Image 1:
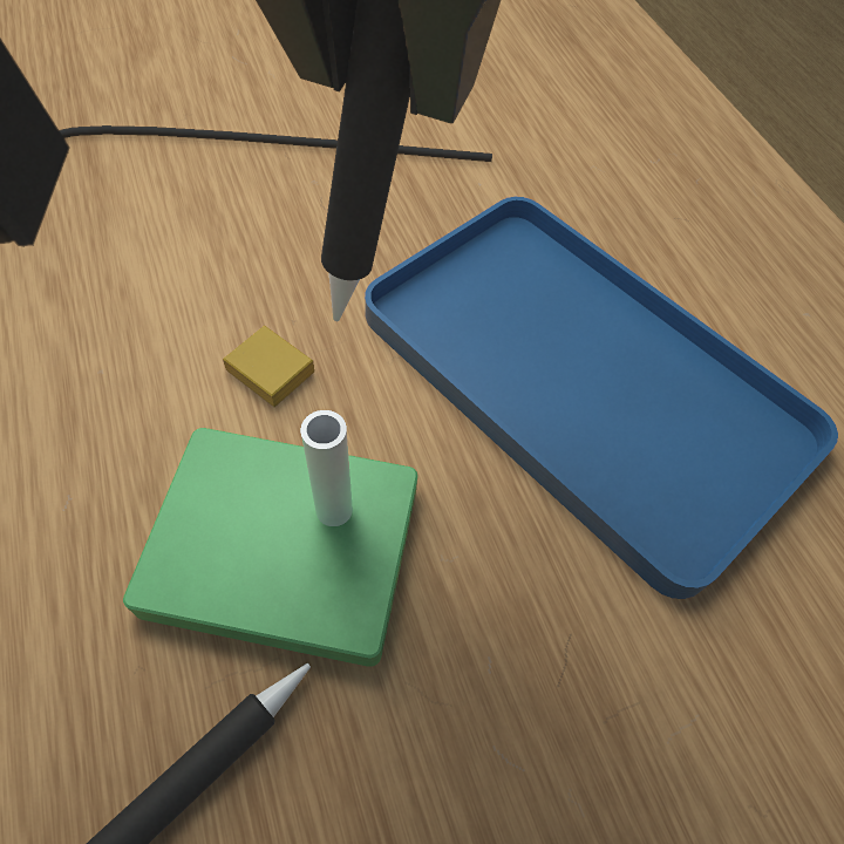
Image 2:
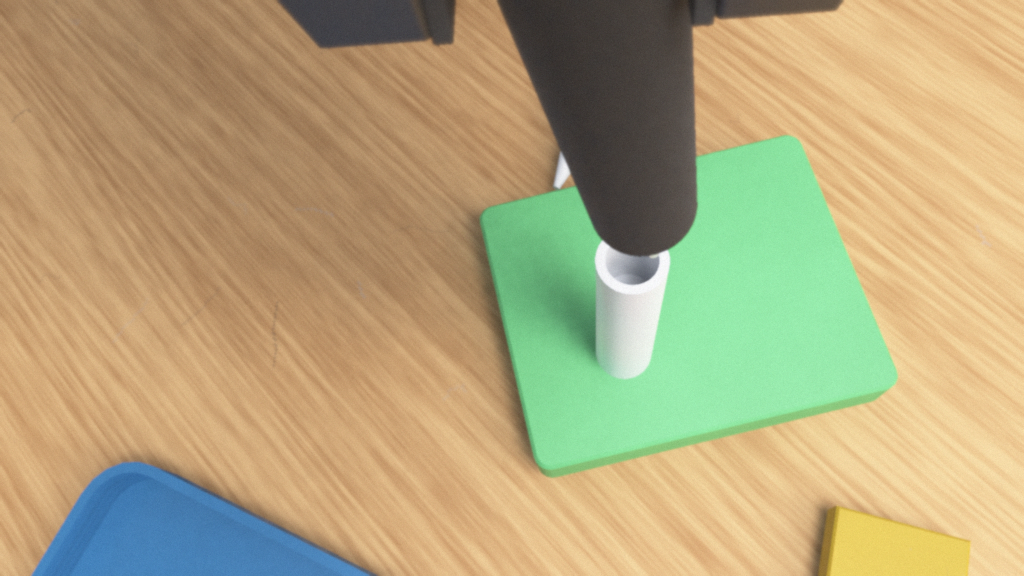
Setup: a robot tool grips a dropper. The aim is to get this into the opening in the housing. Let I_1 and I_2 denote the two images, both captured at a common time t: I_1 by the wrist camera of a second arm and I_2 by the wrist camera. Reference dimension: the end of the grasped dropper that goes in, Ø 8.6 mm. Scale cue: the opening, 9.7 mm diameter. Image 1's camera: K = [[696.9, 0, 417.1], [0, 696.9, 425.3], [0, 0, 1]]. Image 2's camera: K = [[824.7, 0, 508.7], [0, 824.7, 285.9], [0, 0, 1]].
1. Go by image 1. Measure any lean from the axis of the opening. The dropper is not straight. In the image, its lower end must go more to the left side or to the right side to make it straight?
right

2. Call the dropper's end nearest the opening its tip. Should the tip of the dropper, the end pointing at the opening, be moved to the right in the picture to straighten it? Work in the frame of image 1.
Yes

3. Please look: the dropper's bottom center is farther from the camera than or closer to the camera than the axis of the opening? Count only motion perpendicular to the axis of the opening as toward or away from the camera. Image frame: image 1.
Farther

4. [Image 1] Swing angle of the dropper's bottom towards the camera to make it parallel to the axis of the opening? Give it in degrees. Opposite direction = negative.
-3

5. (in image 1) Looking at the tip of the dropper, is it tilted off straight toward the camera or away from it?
Toward

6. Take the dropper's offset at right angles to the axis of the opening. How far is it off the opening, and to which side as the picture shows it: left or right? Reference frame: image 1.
6 mm to the right
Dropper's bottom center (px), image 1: [336, 319]
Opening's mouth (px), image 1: [323, 429]
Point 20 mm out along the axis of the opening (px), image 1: [318, 389]
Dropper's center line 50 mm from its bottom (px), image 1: [368, 143]
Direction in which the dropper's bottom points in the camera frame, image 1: [-0.22, 0.57, 0.79]
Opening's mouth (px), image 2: [632, 260]
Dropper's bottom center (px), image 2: [652, 251]
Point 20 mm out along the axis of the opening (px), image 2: [637, 208]
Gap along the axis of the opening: 33 mm
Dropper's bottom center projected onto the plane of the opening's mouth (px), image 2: [640, 332]
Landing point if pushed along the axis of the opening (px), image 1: [342, 392]
